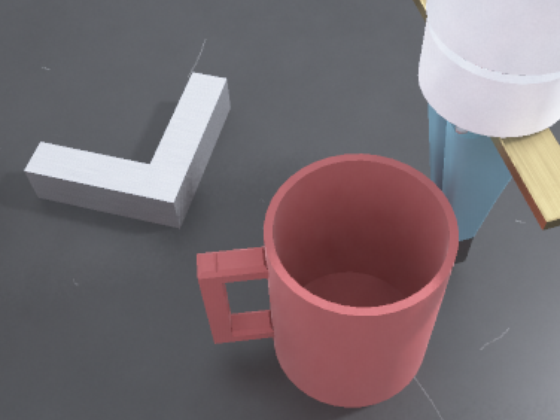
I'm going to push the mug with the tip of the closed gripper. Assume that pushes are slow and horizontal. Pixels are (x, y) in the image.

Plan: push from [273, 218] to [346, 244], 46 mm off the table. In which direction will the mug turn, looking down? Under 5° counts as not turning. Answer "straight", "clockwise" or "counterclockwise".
clockwise

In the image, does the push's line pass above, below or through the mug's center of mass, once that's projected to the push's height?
Above it

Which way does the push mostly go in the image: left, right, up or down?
right
